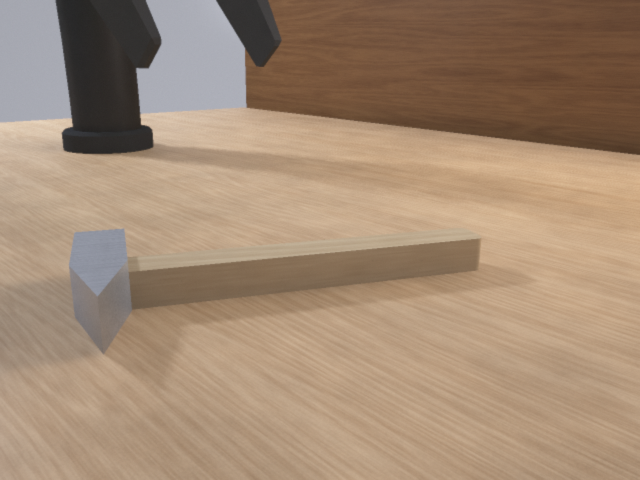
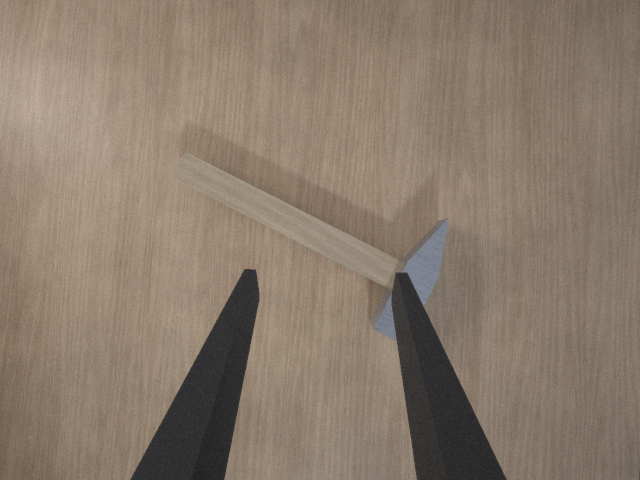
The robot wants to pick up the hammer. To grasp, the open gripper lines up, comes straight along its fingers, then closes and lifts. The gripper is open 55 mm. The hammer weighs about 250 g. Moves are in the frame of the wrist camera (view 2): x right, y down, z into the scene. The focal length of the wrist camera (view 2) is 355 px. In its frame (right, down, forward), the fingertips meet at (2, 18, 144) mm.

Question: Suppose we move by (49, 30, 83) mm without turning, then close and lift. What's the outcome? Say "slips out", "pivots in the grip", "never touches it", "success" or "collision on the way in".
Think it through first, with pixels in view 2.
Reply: Open fingertips: (356, 313) and (443, 315)
Their height above the table: 10 mm
Way in: clear.
The fingers overlap it by 18 mm from their tips.
Width at the pads: 28 mm
Once gripped, the pads press on it head-on.
Weight: about 250 g
Center of mass: (395, 279)
The pads can hold that.
Answer: success

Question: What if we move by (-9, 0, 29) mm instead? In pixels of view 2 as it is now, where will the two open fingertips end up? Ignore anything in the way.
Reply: (249, 275) and (361, 277)

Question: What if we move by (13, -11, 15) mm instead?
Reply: (293, 252) and (416, 255)

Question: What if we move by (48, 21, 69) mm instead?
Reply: (357, 303) and (449, 305)

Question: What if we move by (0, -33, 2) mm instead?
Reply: (258, 202) and (392, 204)

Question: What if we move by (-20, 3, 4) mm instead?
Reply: (211, 288) and (343, 291)

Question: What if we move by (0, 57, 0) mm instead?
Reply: (257, 420) and (393, 425)

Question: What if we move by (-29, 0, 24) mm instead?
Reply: (205, 276) and (321, 278)

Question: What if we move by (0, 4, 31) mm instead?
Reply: (268, 281) and (380, 284)
